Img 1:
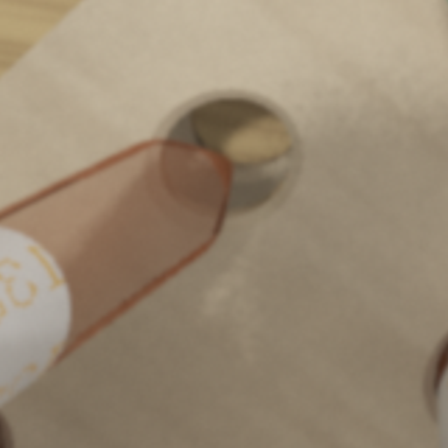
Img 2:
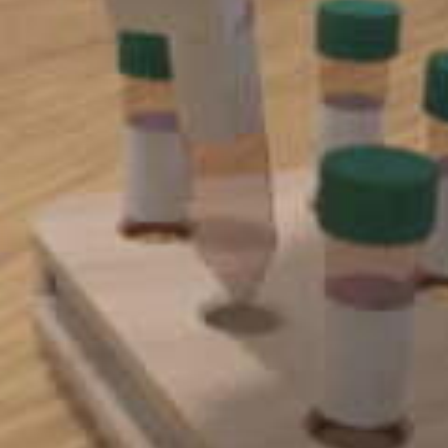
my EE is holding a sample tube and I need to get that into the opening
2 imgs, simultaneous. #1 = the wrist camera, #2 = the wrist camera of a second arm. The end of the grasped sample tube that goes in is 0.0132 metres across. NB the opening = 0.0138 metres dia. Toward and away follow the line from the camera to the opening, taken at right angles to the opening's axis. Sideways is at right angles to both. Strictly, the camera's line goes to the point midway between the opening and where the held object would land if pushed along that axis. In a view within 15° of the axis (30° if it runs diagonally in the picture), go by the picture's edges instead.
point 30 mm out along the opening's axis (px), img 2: [251, 150]
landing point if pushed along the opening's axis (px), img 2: [242, 313]
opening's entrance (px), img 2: [243, 313]
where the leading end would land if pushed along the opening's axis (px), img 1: [223, 160]
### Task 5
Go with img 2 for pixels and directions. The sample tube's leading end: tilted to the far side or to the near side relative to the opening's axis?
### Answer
far side
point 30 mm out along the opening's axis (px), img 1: [170, 263]
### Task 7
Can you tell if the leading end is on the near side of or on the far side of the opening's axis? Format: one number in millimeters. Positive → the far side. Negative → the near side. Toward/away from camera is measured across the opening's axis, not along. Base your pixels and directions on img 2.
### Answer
-0.1
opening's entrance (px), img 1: [225, 161]
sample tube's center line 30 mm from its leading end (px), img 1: [43, 275]
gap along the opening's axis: 3.2 mm
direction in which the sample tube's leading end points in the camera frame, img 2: [0.14, 0.78, 0.61]
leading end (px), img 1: [218, 168]
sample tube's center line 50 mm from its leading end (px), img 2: [213, 49]
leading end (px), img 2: [243, 297]
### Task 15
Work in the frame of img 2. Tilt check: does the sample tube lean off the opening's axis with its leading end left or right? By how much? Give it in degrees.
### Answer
right, 7°
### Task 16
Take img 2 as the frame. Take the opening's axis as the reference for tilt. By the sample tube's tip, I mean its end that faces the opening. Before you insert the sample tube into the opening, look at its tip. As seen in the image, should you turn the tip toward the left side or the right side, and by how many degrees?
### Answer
The left side, 7 degrees
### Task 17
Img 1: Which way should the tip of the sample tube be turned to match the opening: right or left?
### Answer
Left
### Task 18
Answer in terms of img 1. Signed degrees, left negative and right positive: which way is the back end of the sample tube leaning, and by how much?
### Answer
-16°
